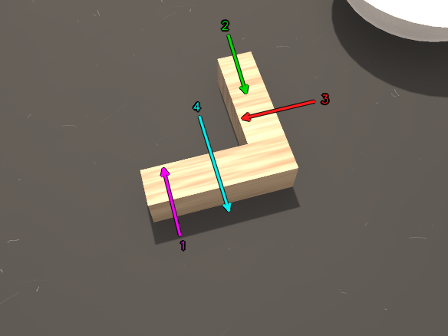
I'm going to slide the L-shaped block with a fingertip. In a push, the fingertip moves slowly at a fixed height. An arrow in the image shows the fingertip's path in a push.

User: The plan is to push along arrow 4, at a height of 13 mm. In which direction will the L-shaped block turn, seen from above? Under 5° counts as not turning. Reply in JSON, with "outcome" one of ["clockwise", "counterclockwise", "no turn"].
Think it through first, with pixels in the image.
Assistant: The push goes from (199, 116) to (228, 210).
In the image, it goes mostly down.
The center of mass is at (232, 145).
The push's line passes left of the center of mass.
Pushing down, left of the center of mass, turns it counterclockwise.
Answer: {"outcome": "counterclockwise"}
